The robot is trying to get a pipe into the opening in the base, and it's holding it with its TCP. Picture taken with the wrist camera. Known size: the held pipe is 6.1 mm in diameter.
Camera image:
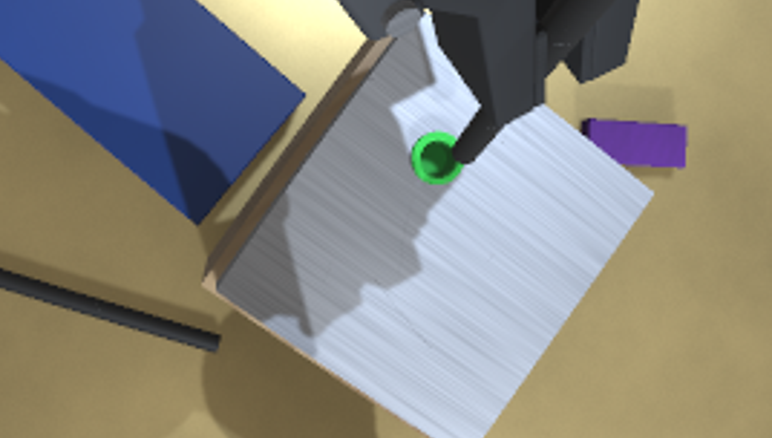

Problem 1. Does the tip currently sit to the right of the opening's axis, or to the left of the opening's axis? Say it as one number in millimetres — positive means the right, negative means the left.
4.9
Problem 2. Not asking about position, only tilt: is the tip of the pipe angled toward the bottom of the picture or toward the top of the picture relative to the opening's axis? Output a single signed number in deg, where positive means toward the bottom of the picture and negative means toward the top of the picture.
10
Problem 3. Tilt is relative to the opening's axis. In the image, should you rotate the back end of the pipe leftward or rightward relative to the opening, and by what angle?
Rightward, 4°
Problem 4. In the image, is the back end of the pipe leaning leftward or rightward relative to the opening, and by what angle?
Leftward, 4°
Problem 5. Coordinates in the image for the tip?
[464, 151]
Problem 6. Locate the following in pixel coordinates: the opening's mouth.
[438, 158]
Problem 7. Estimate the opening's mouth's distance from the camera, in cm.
24.9 cm
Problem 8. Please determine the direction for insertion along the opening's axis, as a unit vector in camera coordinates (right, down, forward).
[-0.28, -0.12, 0.95]
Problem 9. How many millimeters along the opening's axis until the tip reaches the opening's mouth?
Hard to tell when looking along the axis: probably 3 to 29 mm. A look from the side would help.
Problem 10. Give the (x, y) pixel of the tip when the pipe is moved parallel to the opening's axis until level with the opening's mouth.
[458, 152]
